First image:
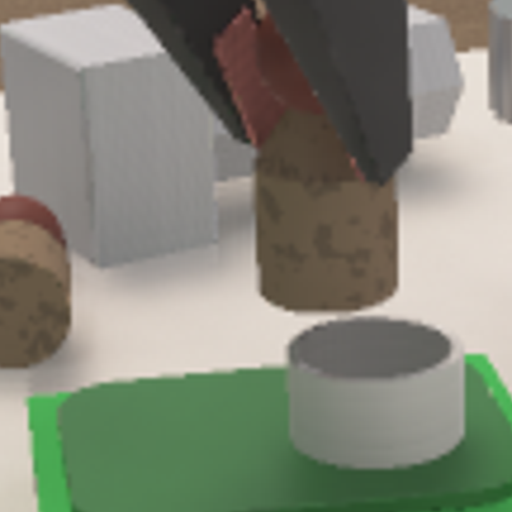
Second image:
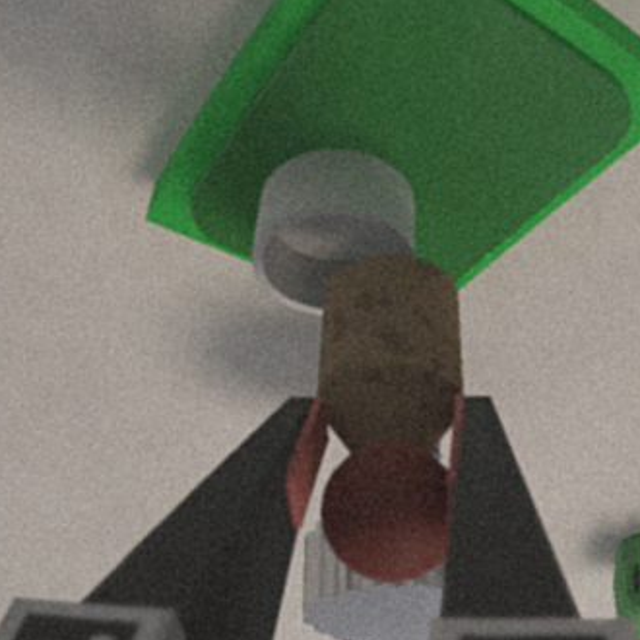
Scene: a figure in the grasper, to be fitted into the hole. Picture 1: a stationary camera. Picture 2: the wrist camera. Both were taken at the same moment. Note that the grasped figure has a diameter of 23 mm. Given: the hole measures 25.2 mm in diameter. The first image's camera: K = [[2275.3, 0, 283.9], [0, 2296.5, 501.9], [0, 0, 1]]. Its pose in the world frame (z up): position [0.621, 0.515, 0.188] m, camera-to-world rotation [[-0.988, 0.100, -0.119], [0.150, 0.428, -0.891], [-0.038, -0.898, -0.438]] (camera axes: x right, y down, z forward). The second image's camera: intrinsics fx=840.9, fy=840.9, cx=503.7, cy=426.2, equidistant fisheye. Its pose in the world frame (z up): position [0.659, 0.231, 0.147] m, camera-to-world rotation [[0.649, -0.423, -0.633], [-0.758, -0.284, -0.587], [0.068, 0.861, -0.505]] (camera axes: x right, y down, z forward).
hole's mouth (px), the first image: [374, 347]
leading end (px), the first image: [328, 289]
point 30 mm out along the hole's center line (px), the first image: [370, 168]
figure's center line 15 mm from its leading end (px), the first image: [325, 201]
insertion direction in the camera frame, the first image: [0.04, 0.90, 0.44]
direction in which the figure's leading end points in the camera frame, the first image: [0.04, 0.90, 0.44]
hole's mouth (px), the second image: [332, 265]
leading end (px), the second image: [391, 297]
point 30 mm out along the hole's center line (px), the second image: [323, 411]
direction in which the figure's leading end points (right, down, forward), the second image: [-0.07, -0.86, 0.50]
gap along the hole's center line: 7.4 mm
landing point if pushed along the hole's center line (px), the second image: [391, 265]
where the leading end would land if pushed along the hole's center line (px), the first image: [329, 332]

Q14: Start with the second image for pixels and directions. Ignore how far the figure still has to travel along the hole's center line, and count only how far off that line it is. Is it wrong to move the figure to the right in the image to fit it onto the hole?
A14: Yes

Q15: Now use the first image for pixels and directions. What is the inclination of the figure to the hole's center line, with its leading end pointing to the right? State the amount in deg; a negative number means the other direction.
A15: 0
